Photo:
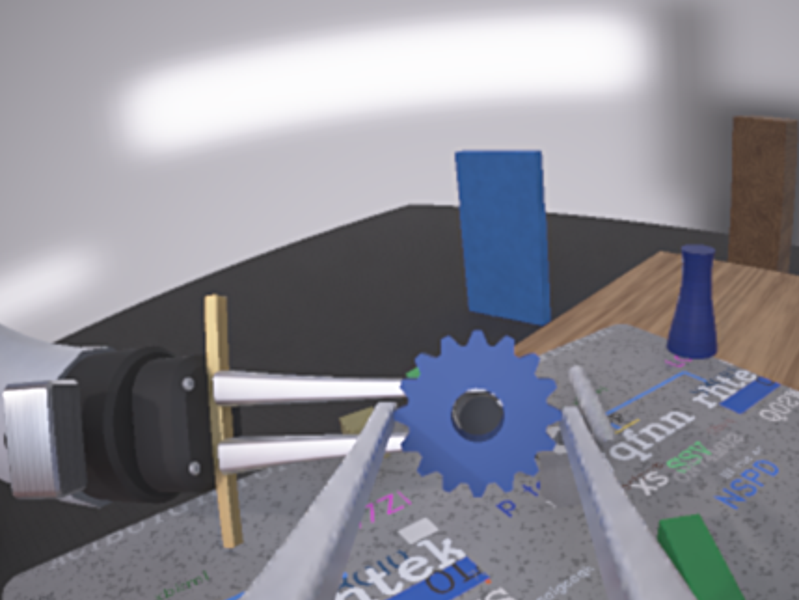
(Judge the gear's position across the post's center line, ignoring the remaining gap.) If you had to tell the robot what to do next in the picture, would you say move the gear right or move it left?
I'd say move it right.
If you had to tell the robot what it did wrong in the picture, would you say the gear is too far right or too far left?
I'd say it's too far left.
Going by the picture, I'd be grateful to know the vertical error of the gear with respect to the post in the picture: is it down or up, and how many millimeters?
Up, 3.1 mm
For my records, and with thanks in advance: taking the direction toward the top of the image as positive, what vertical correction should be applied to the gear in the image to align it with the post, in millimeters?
-3.1 mm
